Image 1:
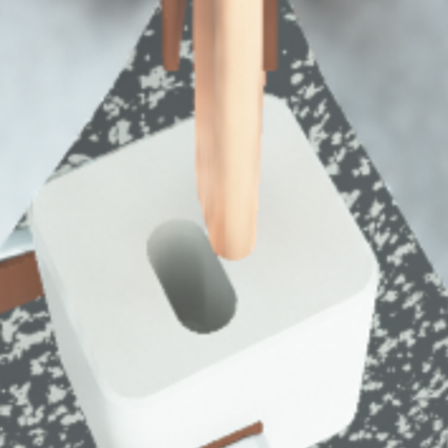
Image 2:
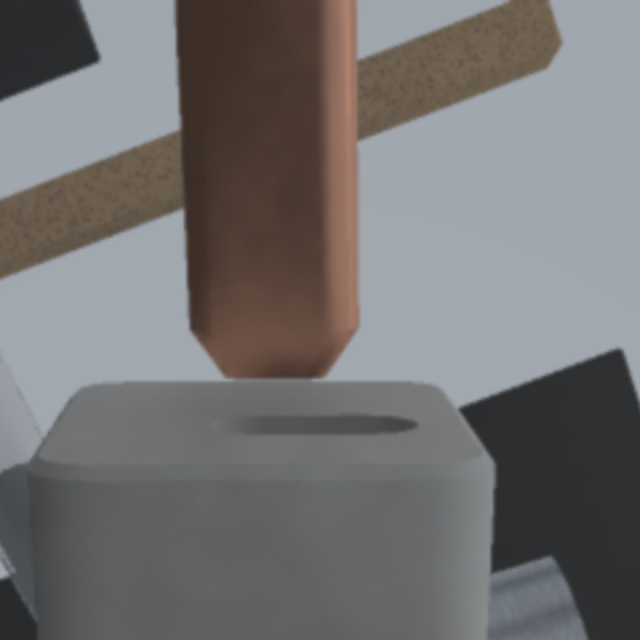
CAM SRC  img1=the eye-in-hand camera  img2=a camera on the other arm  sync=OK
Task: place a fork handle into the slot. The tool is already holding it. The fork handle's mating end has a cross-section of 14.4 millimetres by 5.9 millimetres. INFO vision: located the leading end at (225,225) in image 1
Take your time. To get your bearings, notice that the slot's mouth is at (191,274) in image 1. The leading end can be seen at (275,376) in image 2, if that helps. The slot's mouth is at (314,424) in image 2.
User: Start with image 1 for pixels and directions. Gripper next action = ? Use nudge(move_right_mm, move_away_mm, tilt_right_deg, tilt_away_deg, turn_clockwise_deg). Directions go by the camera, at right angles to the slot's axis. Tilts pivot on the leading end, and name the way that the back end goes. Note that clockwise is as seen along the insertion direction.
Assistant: nudge(-4.7, -5.4, -1, -2, -12)
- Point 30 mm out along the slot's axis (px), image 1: (185,166)
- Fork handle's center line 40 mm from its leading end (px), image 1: (228,57)
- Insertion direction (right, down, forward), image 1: [-0.02, 0.64, 0.77]
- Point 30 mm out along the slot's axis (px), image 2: (316,16)
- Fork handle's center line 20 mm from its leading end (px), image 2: (268,120)
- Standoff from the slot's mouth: 0.28 cm
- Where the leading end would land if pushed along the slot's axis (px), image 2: (275,410)
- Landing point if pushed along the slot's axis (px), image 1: (225,234)
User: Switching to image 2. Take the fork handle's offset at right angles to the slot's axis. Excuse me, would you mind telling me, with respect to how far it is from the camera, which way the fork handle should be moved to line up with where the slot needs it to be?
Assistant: Nearer the camera
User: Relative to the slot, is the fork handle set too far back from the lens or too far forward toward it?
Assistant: Too far back from the lens, 6.4 mm.
